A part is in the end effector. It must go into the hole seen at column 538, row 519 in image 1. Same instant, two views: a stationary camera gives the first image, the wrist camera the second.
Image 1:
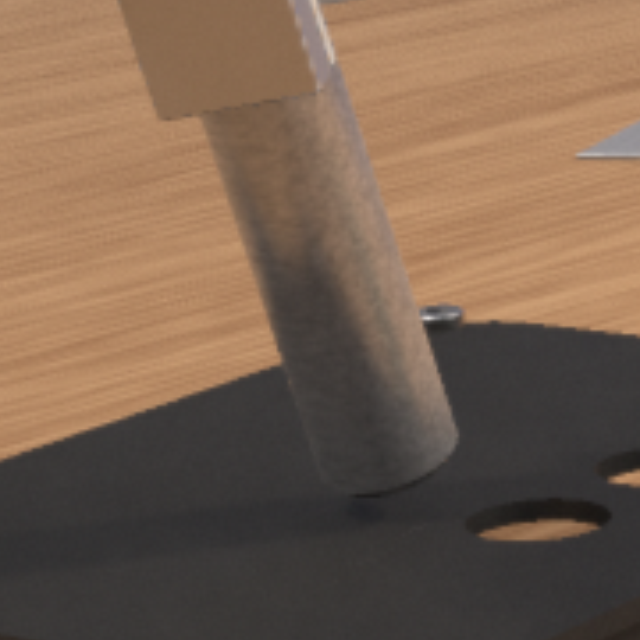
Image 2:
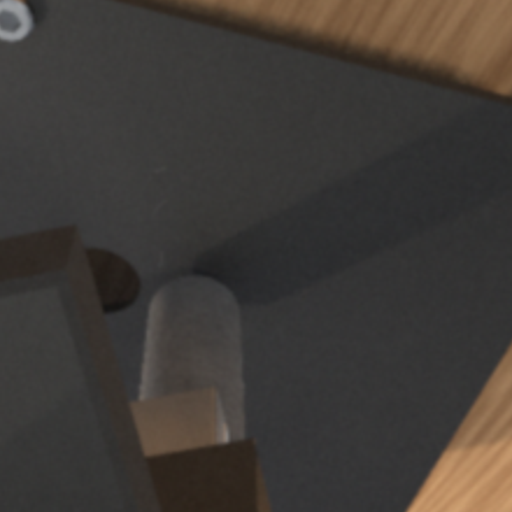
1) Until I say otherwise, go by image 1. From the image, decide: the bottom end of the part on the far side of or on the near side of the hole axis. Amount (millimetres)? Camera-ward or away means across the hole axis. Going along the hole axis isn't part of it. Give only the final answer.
Far side, 8.1 mm
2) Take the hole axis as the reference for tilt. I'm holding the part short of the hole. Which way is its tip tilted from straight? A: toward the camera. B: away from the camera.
B
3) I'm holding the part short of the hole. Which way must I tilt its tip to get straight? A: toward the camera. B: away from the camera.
A
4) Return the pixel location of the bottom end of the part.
x=392, y=466
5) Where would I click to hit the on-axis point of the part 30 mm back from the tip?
x=303, y=192
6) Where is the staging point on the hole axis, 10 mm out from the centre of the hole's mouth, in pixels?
x=532, y=416
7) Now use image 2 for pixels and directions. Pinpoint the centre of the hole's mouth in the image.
x=96, y=281
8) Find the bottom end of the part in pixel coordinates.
x=194, y=312
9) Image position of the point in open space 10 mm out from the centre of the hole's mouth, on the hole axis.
x=84, y=327
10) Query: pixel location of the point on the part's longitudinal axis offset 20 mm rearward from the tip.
x=192, y=379
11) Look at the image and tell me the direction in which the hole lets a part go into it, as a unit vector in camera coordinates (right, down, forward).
[0.09, -0.72, 0.69]
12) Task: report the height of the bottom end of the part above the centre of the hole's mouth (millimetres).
4.0 mm
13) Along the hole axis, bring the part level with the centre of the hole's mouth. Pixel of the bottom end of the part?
x=197, y=294
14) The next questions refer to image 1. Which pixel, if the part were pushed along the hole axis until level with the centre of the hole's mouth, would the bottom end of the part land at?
x=395, y=506
